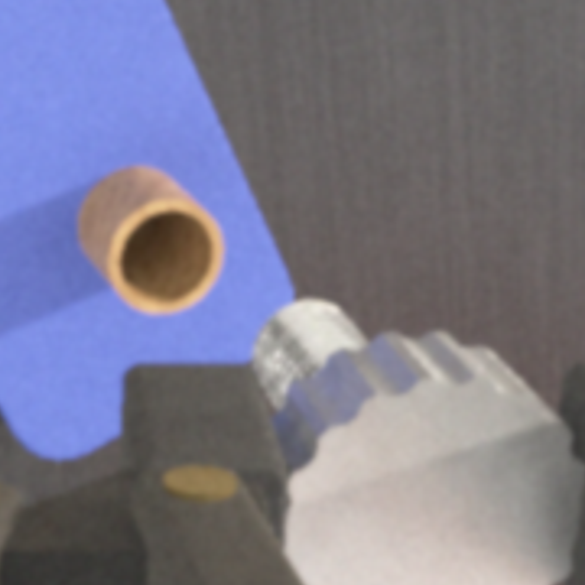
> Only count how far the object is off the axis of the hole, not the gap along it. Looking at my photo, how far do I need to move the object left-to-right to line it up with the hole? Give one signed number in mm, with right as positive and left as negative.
-1 mm
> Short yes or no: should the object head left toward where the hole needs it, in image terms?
Yes
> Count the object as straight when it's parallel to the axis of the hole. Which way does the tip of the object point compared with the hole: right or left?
Right
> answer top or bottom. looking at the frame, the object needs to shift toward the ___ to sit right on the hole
bottom
